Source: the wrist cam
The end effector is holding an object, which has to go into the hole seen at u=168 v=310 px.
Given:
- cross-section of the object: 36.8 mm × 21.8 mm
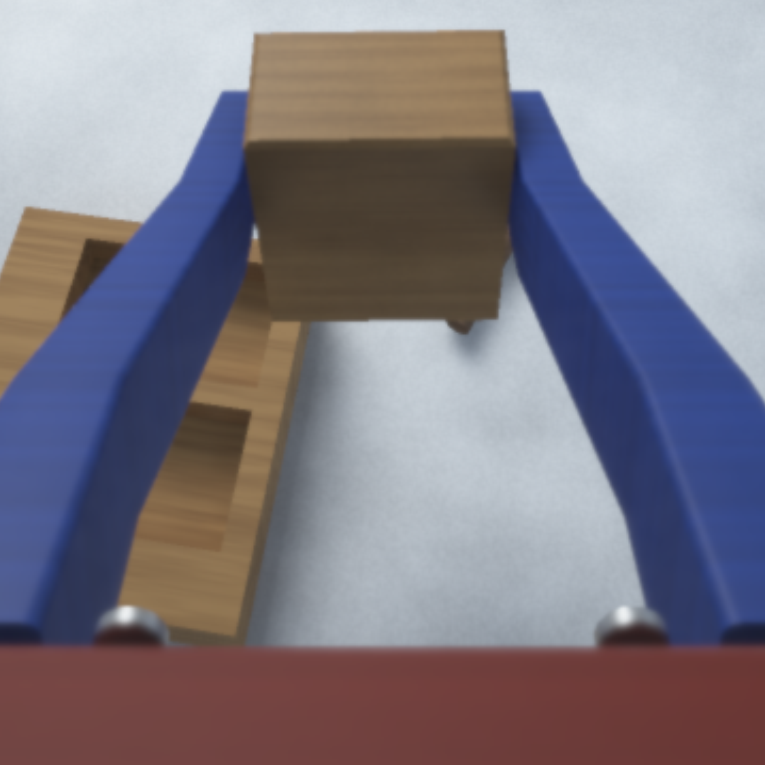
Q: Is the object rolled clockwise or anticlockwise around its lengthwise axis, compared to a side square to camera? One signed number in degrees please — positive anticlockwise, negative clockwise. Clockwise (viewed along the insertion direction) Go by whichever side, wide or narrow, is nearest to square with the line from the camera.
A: -2
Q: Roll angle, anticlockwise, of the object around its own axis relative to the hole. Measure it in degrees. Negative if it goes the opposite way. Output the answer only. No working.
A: 9
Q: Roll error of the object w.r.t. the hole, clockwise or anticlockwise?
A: anticlockwise
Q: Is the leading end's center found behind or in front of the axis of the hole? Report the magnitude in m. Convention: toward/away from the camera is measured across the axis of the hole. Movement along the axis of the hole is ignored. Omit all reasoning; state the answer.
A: in front, 0.014 m
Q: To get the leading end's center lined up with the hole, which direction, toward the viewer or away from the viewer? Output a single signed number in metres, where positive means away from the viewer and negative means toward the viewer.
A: 0.014
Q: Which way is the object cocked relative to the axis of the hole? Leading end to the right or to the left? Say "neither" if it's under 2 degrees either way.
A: neither
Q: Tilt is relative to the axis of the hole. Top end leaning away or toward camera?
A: away
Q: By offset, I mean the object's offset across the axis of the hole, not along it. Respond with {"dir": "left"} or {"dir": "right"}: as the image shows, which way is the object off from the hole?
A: {"dir": "right"}
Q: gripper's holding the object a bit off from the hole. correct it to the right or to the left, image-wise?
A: to the left
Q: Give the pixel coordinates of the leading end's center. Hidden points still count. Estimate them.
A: [384, 267]
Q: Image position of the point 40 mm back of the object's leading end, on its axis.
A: [380, 117]
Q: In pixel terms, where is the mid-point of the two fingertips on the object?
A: [381, 135]
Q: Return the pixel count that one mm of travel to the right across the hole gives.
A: 5.3
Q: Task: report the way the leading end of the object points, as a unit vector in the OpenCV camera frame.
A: [0.02, 0.66, 0.75]
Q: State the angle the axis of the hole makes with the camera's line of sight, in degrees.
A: 27 degrees
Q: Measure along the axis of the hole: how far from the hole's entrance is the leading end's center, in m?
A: 0.029 m
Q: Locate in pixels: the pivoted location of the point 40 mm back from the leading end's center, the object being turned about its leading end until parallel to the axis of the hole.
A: [385, 139]
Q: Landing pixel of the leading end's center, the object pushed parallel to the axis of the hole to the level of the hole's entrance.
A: [384, 337]
